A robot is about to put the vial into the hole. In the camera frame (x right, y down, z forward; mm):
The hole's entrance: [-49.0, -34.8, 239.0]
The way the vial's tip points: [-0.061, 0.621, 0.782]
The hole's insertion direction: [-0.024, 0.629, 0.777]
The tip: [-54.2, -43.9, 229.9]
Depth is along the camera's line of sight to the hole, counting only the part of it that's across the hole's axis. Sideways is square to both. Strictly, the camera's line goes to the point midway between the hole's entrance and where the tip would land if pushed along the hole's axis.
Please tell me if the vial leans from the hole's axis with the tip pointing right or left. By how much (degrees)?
Left, 1.9°
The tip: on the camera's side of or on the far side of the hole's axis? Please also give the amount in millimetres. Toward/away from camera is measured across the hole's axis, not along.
Far side, 2.7 mm
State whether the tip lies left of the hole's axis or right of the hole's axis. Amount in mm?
Left, 4.9 mm
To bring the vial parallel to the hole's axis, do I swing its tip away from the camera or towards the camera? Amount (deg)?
Towards, 1.0°
